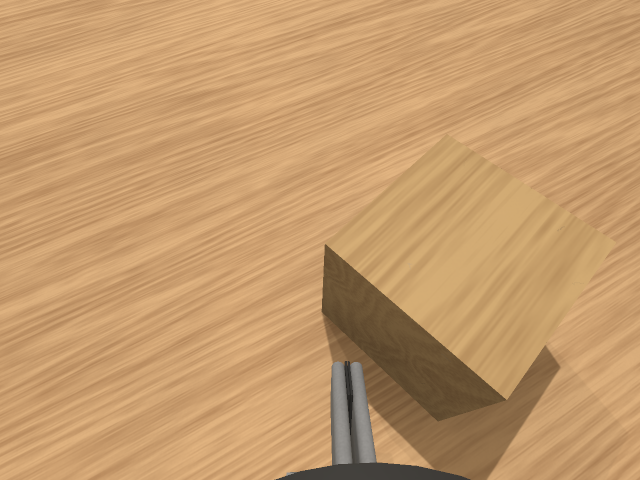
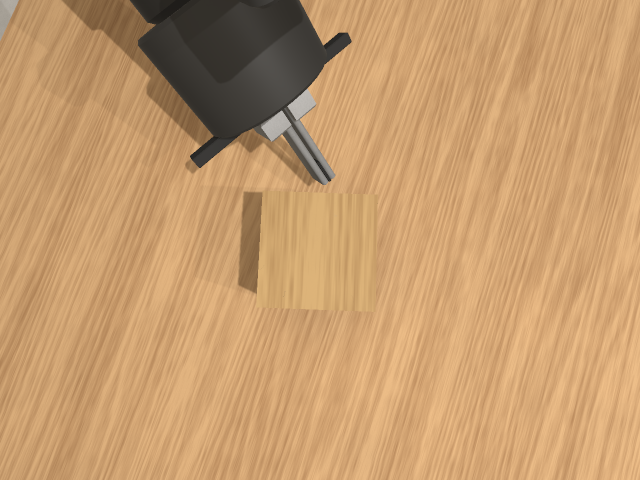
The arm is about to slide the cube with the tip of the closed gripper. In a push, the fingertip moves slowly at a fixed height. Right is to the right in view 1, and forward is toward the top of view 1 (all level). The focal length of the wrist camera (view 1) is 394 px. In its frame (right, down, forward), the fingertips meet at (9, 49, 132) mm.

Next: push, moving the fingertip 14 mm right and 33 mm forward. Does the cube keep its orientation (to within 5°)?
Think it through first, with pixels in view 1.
The push goes from (345, 384) to (380, 292).
In view 1, it goes mostly up.
The center of mass is at (442, 283). Projected to the push's height, it's at (438, 288).
The push's line passes left of the center of mass.
Pushing up, left of the center of mass, turns it clockwise.
Answer: No.

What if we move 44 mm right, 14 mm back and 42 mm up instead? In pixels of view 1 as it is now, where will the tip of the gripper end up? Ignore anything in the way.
(551, 418)

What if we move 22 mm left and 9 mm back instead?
(278, 414)
